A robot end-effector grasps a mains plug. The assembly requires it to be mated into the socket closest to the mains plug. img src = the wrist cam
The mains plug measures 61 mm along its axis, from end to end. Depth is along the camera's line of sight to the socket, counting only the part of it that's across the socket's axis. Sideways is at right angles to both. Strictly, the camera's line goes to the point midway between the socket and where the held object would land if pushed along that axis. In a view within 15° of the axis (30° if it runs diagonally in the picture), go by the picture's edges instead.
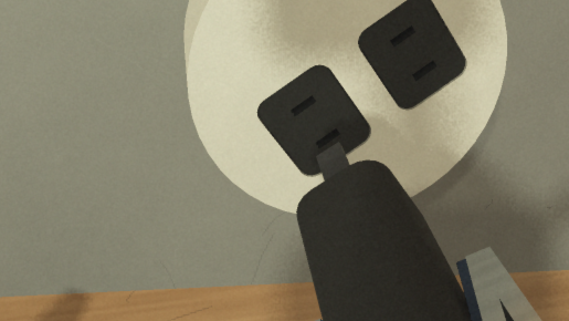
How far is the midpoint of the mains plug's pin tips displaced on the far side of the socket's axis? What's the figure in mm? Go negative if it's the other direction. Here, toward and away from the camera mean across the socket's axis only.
-0.9
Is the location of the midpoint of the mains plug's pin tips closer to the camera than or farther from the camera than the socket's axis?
closer
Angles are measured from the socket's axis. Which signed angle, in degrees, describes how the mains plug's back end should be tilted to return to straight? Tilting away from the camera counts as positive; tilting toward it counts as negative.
-4°
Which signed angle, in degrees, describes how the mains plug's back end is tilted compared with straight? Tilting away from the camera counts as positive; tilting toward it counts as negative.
+4°
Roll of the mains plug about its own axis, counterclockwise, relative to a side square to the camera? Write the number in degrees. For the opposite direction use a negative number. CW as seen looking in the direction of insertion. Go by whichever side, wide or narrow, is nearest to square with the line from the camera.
13
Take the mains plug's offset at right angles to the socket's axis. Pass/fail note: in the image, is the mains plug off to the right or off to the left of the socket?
Off to the right
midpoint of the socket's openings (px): [315, 122]
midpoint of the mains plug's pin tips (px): [342, 168]
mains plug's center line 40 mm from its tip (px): [395, 302]
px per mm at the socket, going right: 3.6
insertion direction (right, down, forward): [-0.21, -0.30, 0.93]
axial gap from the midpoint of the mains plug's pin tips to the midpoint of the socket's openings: 26.1 mm
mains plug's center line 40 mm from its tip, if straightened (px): [402, 286]
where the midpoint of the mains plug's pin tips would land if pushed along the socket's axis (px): [317, 118]
